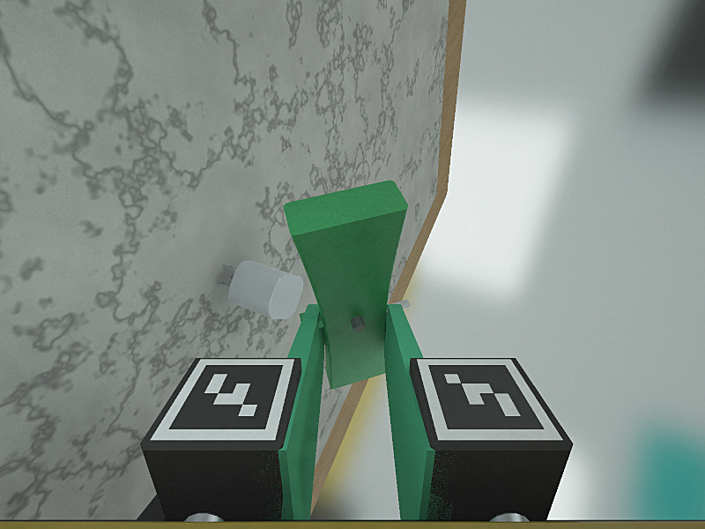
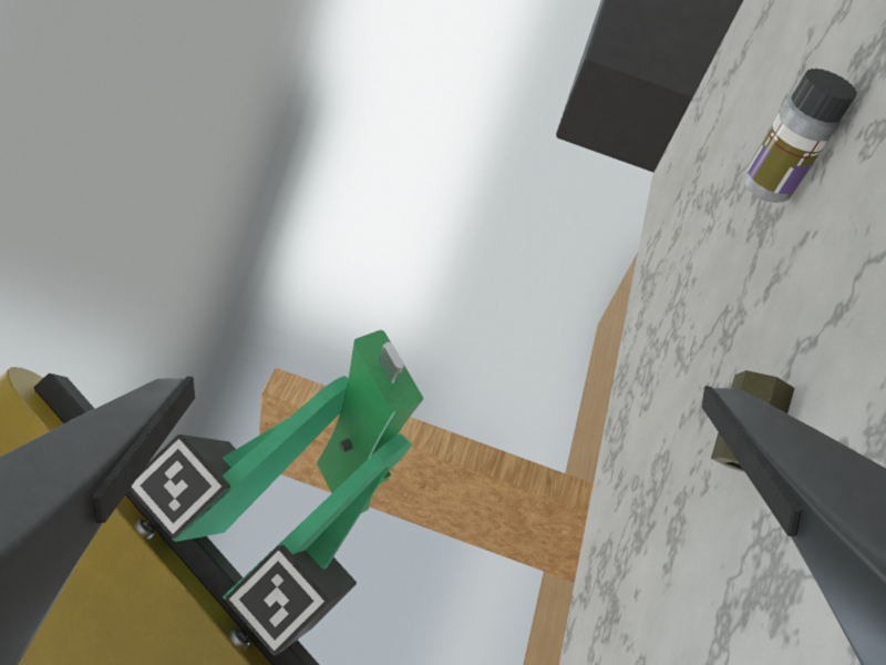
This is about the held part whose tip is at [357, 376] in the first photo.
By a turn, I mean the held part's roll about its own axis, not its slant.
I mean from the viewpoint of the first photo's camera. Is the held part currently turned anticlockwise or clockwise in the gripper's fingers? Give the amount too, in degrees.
16° anticlockwise
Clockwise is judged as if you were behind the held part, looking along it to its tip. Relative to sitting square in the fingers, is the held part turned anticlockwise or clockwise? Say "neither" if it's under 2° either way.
anticlockwise
